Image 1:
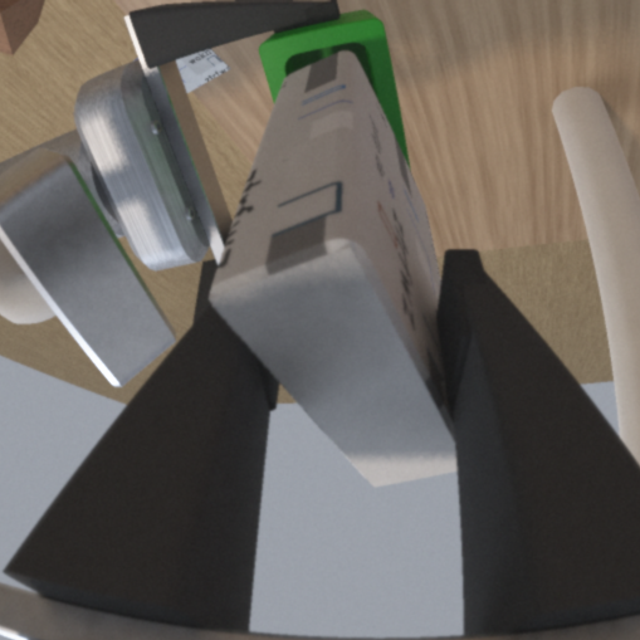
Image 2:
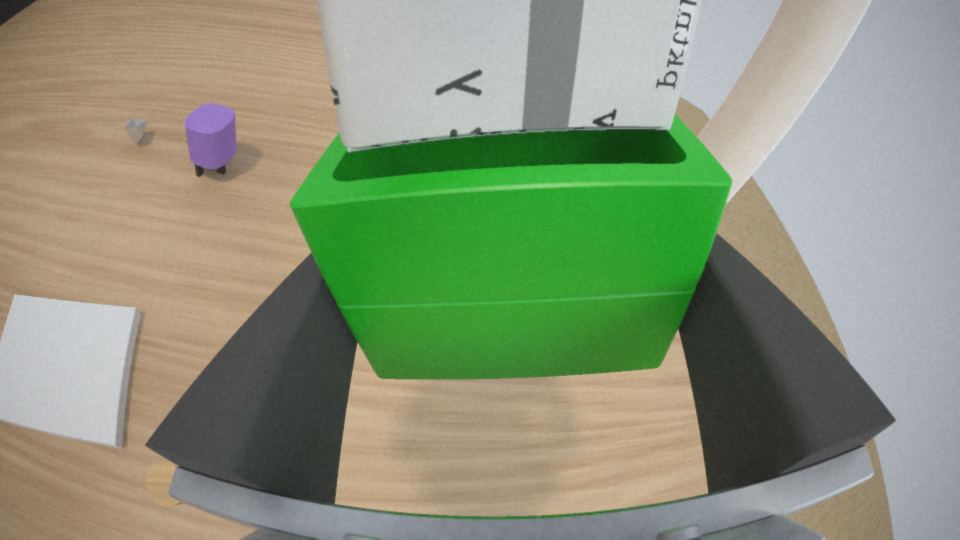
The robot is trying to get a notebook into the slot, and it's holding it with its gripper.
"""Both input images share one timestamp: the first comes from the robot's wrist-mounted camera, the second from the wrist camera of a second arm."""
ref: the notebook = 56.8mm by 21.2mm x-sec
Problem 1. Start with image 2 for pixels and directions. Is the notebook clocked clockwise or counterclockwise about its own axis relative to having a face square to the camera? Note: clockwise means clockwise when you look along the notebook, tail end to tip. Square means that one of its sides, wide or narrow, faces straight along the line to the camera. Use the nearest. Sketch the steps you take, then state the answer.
Across its tip, its midline runs from [348, 125] to [642, 106]
Square to the camera, that would run from [357, 107] to [658, 124]
So it's rolled about 16° counterclockwise
Final answer: counterclockwise
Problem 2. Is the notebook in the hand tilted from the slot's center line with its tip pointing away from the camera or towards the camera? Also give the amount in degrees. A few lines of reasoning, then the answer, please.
Tip at [508, 108]
10 mm back along its center line: [511, 55]
If it were straight, that would be at [504, 54]
The difference has a component of 0.6 px towards the camera
At about 1.32 px/mm, that's 0.6 / 1.32 = 0.5 mm
Its tail end leans asin(0.5 / 10) = 3° that way, so its tip points away from the camera
Final answer: away, 3 degrees
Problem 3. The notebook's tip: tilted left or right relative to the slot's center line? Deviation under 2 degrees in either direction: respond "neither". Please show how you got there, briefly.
Tip at [508, 108]
10 mm back along its center line: [511, 55]
If it were straight, that would be at [504, 54]
The difference has a component of 6.4 px right
At about 6.04 px/mm, that's 6.4 / 6.04 = 1.1 mm
Its tail end leans asin(1.1 / 10) = 6° that way, so its tip points left
Final answer: left
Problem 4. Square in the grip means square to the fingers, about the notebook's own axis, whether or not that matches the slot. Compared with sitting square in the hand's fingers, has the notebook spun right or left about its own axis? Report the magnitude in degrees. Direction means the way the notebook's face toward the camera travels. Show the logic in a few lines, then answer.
Across its tip, its midline runs from [348, 125] to [642, 106]
Square in the fingers, that would run from [364, 100] to [662, 132]
So it's rolled about 23° right
Final answer: right, 23 degrees
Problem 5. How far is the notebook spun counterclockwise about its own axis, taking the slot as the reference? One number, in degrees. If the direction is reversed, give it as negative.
13
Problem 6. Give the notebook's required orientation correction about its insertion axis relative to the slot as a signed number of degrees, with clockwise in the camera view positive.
13°
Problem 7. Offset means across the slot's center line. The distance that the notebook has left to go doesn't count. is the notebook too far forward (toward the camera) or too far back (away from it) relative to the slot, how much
too far back, 3.7 mm
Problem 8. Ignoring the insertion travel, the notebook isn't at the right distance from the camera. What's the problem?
It's too far from the camera.
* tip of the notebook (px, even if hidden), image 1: [359, 147]
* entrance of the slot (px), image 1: [346, 144]
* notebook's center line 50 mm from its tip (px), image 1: [363, 252]
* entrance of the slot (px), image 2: [507, 134]
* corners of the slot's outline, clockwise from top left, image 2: [363, 125], [648, 108], [694, 164], [325, 184]
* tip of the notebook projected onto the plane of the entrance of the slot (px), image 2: [509, 125]
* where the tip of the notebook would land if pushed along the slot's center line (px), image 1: [359, 143]
